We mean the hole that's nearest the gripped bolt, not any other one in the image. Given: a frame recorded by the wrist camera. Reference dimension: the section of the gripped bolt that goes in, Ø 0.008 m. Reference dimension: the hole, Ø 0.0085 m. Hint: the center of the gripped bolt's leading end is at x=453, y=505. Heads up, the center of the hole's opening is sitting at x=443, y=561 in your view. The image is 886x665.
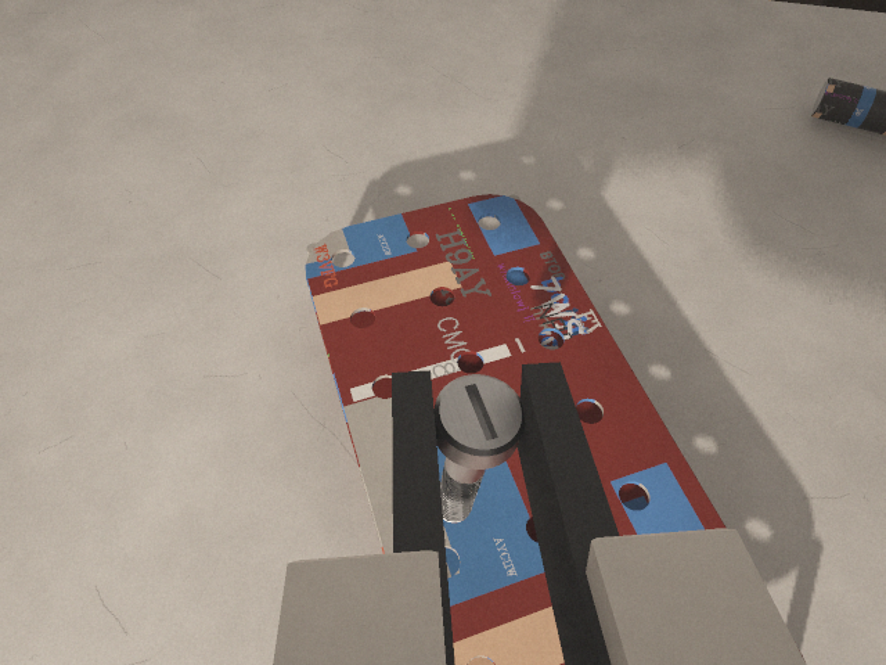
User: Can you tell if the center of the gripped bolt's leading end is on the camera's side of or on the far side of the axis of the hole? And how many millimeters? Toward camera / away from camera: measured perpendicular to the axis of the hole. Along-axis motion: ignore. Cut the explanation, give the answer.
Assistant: 2.1 mm to the far side

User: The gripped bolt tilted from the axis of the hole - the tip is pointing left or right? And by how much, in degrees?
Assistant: 5.4 deg left

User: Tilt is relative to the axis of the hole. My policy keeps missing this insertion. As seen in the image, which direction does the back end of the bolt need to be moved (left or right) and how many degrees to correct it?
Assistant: Left, 5.4 degrees
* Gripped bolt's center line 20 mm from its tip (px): x=464, y=468
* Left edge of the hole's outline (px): x=427, y=561
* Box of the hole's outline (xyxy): [427, 545, 459, 578]
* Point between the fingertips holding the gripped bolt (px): x=475, y=408
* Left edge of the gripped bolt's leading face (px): x=435, y=504
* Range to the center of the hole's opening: 17.8 cm
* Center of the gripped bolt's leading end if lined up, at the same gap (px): x=443, y=515
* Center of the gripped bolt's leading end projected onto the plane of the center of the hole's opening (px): x=452, y=554
